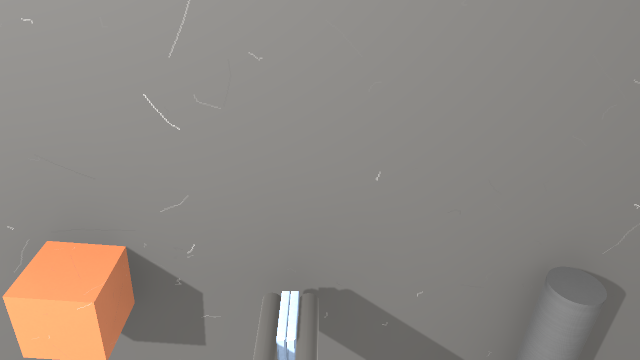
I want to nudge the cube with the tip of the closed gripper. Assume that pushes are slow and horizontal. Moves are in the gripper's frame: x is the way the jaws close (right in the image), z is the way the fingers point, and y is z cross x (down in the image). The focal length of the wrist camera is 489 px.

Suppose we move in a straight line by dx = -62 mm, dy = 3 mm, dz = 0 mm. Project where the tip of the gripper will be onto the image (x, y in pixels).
(88, 315)

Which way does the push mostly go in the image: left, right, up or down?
left

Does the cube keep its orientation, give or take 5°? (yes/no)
no
